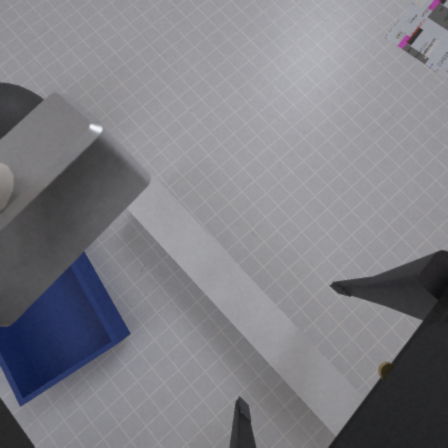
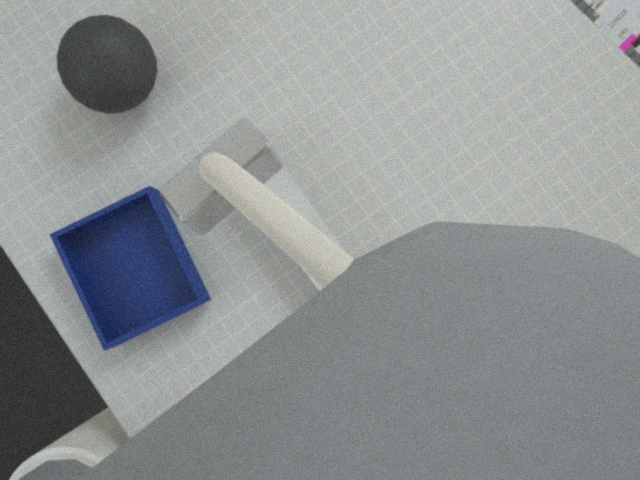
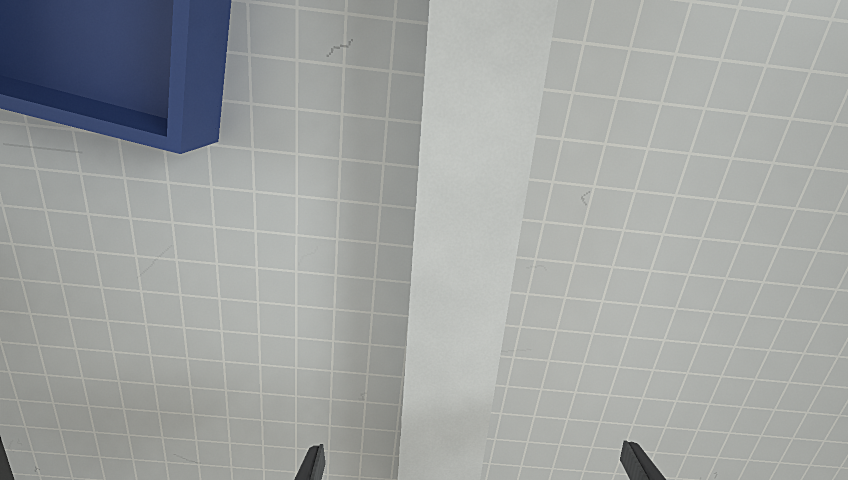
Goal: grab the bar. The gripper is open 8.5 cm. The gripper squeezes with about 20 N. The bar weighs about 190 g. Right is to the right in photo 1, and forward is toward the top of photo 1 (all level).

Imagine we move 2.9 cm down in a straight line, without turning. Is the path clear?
Yes.
